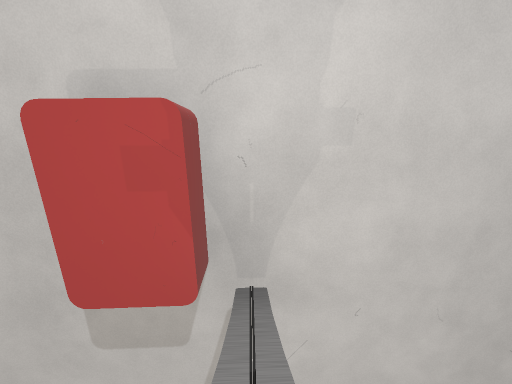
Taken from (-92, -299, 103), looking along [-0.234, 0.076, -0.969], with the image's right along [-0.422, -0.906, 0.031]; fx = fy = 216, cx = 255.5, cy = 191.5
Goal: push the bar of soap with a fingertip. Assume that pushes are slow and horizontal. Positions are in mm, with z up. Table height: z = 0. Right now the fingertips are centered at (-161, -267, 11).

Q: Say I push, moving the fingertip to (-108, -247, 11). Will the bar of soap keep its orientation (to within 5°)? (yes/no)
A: no

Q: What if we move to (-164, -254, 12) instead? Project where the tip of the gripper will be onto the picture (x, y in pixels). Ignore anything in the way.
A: (230, 309)
